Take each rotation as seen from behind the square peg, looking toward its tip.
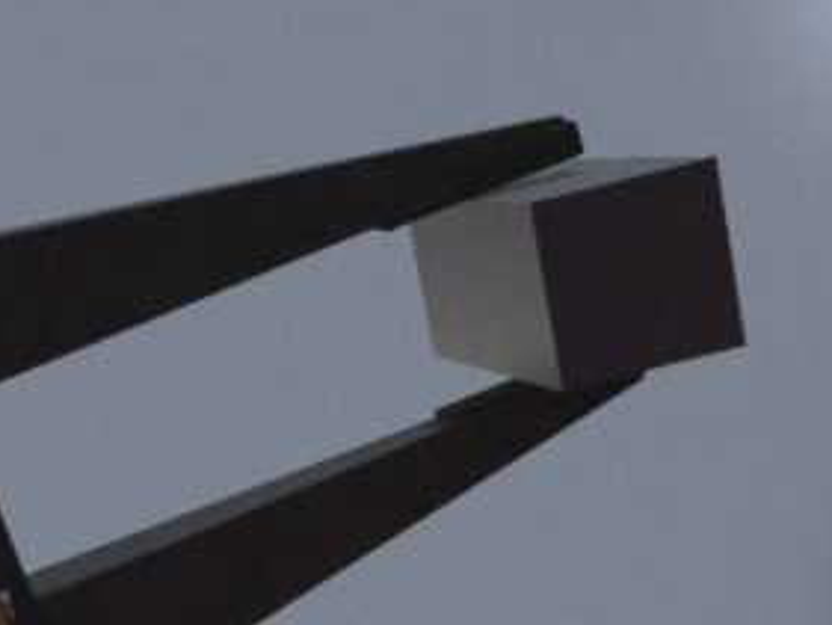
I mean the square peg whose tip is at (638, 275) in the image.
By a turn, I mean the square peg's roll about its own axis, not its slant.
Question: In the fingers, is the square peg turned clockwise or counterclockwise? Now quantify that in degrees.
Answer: 8 degrees counterclockwise
